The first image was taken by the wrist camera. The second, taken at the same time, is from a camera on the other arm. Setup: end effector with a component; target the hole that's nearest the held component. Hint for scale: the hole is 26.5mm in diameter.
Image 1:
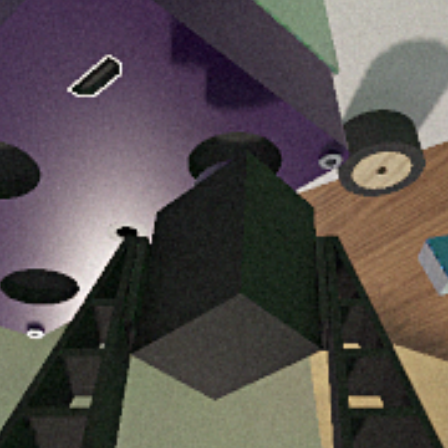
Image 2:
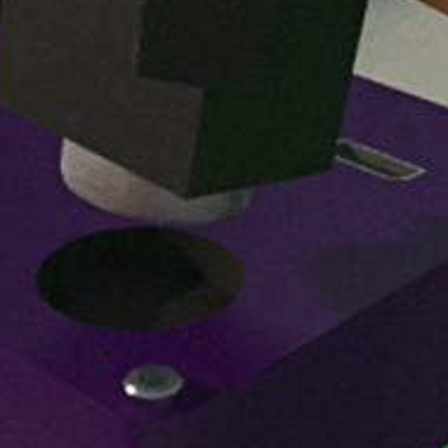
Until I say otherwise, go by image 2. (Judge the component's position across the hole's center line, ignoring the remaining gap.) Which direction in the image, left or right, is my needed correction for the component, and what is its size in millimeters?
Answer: Left, 2 mm

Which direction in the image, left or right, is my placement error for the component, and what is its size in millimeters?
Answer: Right, 2 mm

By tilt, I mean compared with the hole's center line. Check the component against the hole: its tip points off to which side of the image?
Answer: Left

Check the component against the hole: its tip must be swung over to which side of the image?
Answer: Right

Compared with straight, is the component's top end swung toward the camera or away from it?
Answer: The top end is swung away from the camera.

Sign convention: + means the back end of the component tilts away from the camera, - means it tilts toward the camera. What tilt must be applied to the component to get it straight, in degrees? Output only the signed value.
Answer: -6

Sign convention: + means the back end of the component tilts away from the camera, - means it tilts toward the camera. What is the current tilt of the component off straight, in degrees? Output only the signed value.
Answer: +6
